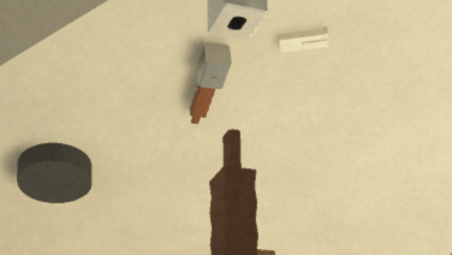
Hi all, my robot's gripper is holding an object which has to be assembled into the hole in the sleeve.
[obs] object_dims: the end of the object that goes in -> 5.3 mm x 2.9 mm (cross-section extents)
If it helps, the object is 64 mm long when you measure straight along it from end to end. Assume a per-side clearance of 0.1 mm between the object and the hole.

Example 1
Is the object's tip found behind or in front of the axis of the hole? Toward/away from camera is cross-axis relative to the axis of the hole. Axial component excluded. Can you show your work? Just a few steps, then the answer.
Tip at [231, 133], hole at [236, 23]
Gap along the axis ≈ 25.2 mm
Pushed straight in, it lands at [231, 29]
Its miss has a component of 6.6 px away from the viewer
Scale that way ≈ 2.39 px/mm
Offset = 6.6 / 2.39 = 2.8 mm
Final answer: Behind
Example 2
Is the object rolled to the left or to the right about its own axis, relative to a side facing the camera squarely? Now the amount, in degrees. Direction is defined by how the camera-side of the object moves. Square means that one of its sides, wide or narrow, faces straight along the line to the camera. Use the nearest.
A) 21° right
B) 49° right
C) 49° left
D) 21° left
A
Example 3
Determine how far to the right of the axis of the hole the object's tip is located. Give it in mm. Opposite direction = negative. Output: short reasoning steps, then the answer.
Tip at [231, 133], hole at [236, 23]
Gap along the axis ≈ 25.2 mm
Pushed straight in, it lands at [231, 29]
Its miss has a component of 5.3 px to the left
Scale that way ≈ 4.47 px/mm
Offset = 5.3 / 4.47 = 1.2 mm
Final answer: -1.2
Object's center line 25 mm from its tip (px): [233, 243]
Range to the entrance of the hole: 20.1 cm
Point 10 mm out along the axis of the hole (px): [236, 64]
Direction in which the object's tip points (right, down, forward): [-0.03, -0.97, 0.24]
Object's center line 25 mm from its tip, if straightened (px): [231, 243]
